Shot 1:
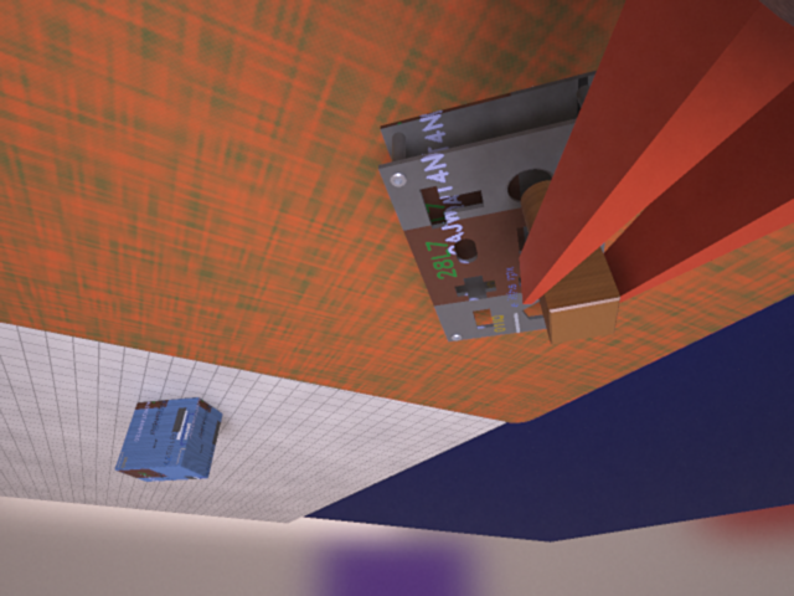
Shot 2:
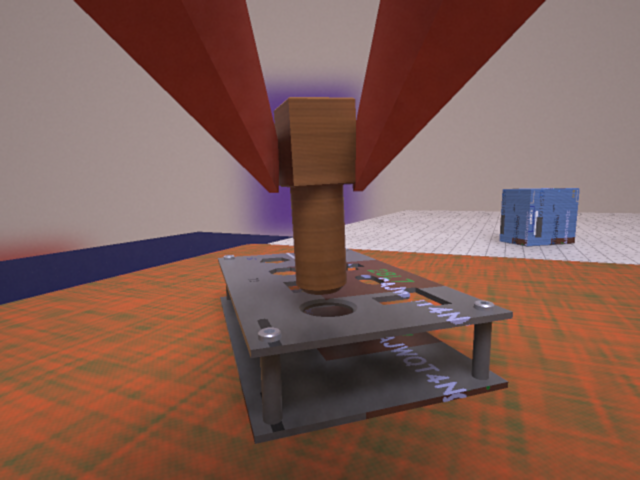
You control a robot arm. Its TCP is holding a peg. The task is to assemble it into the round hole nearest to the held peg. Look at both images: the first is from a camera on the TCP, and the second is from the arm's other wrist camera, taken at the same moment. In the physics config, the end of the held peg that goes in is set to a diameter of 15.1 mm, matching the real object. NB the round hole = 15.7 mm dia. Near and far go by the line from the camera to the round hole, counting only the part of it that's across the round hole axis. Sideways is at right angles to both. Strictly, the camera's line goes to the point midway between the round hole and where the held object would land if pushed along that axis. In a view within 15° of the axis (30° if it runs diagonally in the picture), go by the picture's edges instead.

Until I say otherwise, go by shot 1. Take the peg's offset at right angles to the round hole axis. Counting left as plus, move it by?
3.3 mm

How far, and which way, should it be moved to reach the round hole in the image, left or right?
3.3 mm left

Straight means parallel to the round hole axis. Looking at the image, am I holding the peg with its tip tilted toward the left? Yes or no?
Yes

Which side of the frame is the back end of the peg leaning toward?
Right

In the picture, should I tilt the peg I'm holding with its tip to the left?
No

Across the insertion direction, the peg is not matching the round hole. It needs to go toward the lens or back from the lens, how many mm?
Back from the lens, 2.5 mm.
